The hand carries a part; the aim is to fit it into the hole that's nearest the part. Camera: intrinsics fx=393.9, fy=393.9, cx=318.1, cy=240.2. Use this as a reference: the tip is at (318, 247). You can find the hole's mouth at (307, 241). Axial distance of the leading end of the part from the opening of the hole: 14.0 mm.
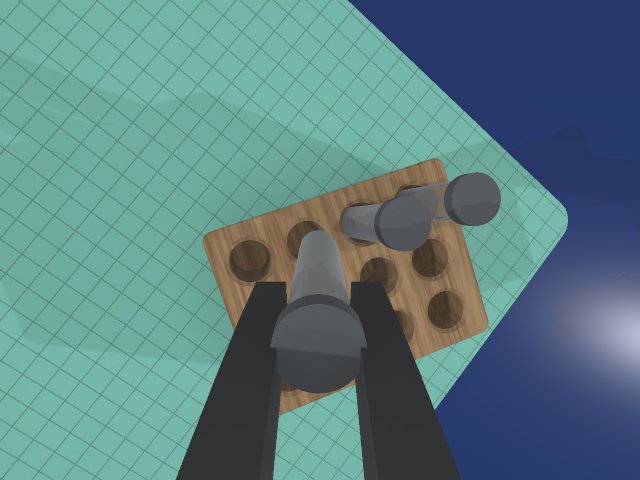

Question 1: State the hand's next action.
Swing the part's back end 10 degrees right and 8 degrees toward the top of the picture, pivoting on its tip. Move the part 3 mm left and 2 mm toward the top of the picture. Then slide it straight in.
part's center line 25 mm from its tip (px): (318, 262)
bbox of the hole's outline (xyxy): [287, 220, 328, 262]
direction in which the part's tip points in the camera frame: [0.00, -0.20, 0.98]
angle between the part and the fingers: 19 degrees
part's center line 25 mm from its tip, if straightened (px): (330, 252)
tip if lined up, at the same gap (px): (312, 243)
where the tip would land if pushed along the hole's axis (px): (313, 245)
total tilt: 13 degrees
